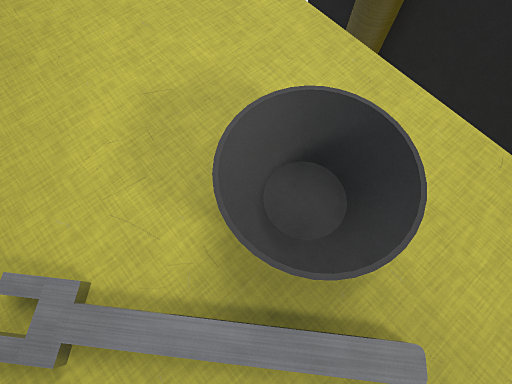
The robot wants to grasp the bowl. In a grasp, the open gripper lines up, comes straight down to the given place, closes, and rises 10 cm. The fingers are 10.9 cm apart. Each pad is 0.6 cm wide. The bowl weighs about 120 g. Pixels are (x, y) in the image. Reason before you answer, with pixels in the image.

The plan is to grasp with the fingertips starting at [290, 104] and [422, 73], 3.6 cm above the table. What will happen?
Way in: a finger hits the bowl at [294, 90].
Answer: A finger hits the bowl on the way in.
